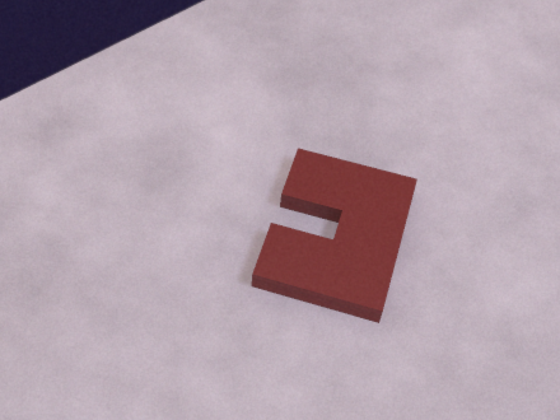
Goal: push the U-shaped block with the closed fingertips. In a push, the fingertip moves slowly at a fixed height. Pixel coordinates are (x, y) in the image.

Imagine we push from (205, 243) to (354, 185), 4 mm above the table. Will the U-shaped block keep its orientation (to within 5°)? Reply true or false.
false

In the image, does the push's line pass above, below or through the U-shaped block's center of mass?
Above it

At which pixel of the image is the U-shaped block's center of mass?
(340, 232)

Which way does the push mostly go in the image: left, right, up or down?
right
